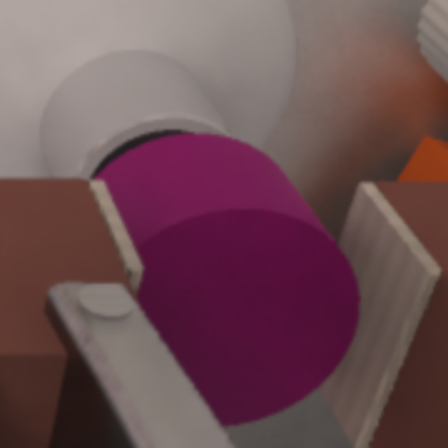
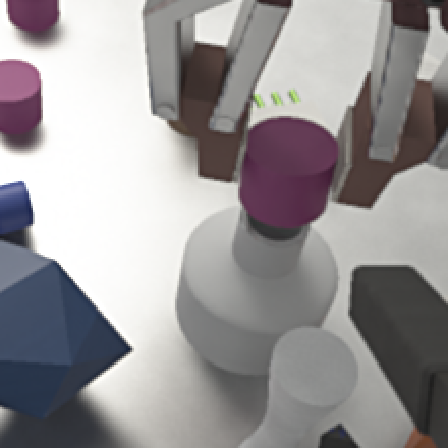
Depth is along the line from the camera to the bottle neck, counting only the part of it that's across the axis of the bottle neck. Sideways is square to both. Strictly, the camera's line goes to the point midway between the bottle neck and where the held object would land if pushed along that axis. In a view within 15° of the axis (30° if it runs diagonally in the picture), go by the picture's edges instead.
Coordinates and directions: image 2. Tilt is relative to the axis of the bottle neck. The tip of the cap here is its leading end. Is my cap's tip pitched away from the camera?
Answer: No.
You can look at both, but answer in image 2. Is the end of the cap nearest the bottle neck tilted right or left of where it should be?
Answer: right
